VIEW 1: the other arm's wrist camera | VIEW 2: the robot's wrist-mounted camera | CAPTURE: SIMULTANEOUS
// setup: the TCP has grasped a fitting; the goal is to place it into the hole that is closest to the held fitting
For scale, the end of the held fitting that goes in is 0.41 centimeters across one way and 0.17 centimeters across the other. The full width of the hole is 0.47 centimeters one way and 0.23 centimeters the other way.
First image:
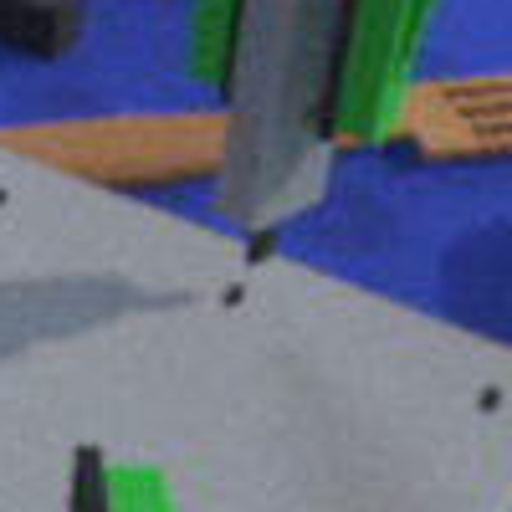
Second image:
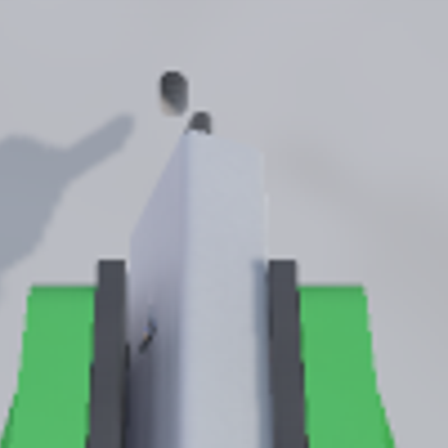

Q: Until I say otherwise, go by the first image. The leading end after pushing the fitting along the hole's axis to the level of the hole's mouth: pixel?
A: [250, 295]
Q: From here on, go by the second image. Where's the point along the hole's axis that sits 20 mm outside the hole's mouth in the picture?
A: [170, 272]
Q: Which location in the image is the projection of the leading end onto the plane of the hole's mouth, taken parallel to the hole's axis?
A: [195, 84]
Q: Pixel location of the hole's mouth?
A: [173, 94]
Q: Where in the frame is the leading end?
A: [195, 130]
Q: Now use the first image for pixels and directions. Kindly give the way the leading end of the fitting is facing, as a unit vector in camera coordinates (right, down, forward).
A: [-0.02, 0.78, 0.63]
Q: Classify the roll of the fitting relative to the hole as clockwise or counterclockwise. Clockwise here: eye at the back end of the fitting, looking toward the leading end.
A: clockwise
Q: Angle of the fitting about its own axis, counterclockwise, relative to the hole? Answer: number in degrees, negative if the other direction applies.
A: -21
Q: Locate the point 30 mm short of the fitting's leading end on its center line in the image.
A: [298, 33]
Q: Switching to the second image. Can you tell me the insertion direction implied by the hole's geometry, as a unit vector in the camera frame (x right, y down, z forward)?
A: [0.00, -0.61, 0.79]
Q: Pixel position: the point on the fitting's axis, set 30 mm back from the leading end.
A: [195, 432]
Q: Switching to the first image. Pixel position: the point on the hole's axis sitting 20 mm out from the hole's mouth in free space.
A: [258, 154]
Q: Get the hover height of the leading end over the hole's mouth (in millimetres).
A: 6 mm
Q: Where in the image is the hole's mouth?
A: [232, 295]
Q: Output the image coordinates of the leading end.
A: [257, 257]
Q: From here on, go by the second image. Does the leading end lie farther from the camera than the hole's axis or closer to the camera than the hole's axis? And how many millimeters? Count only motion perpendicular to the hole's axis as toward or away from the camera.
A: closer, 1 mm
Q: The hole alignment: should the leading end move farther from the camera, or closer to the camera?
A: farther
